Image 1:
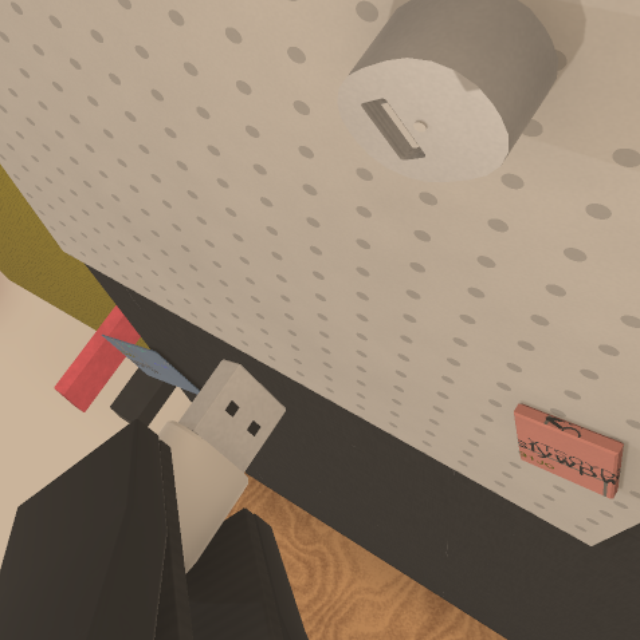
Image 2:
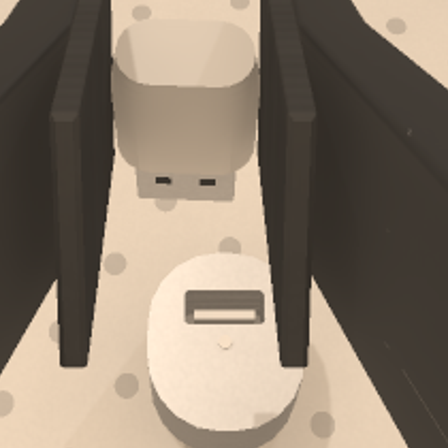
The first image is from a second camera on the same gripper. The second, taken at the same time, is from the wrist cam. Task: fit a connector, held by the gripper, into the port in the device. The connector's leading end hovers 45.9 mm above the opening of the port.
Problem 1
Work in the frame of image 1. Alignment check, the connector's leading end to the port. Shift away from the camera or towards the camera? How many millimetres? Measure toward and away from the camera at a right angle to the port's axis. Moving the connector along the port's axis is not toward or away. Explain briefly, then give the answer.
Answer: Image 1: leading end at (255, 384), port at (393, 130)
Image 2: leading end at (186, 183), port at (224, 307)
Let g be the gap along the axis, d the offset away from image 1's camera, and s the offset to the right in image 1
s ≈ 4.7 mm
In image 1 it looks 39.4 mm out along the axis: 0.82 g + 0.58 d - 0.01 s = 39.4
In image 2 it looks -5.8 mm across the axis (right is positive): -0.63 d - 0.77 s = -5.8
Solving: g = 45.7 mm, d = 3.5 mm
=> 3.5 mm towards
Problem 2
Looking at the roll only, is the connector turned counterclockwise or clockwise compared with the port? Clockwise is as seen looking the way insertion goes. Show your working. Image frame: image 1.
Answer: Across its leading end, its midline runs from (231, 360) to (278, 406)
Matched to the port, that would run from (230, 360) to (279, 406)
So it's rolled about 2° clockwise
=> Clockwise
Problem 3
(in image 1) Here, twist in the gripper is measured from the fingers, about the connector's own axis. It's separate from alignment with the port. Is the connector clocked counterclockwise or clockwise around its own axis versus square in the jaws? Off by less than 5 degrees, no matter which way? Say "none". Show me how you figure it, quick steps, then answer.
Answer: Across its leading end, its midline runs from (231, 360) to (278, 406)
Square in the fingers, that would run from (230, 360) to (279, 406)
So it's rolled about 2° clockwise
=> none
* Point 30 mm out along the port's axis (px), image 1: (290, 277)
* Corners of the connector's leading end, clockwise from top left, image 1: (222, 358), (240, 363), (287, 409), (268, 402)
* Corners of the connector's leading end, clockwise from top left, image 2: (140, 165), (234, 168), (233, 202), (137, 198)
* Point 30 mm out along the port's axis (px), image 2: (229, 233)
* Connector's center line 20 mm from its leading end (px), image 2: (185, 108)
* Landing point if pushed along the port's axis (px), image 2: (187, 305)
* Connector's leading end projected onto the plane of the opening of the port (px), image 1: (411, 156)
